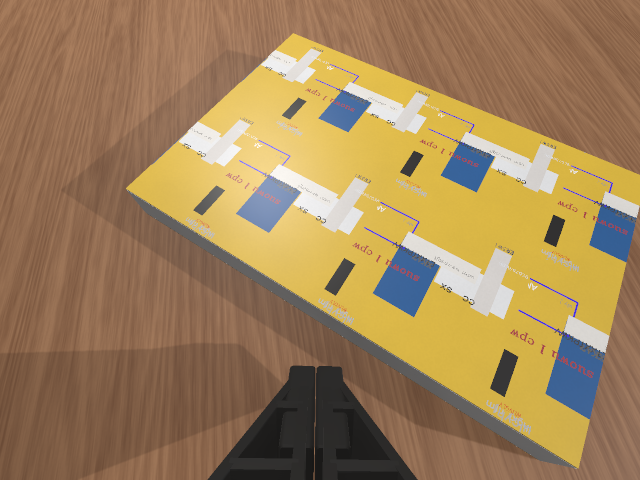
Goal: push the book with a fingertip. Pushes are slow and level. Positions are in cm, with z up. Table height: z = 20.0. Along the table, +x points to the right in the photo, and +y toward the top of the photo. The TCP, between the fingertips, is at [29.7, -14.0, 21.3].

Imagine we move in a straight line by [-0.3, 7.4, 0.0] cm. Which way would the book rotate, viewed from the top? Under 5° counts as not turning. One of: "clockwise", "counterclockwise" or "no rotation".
clockwise
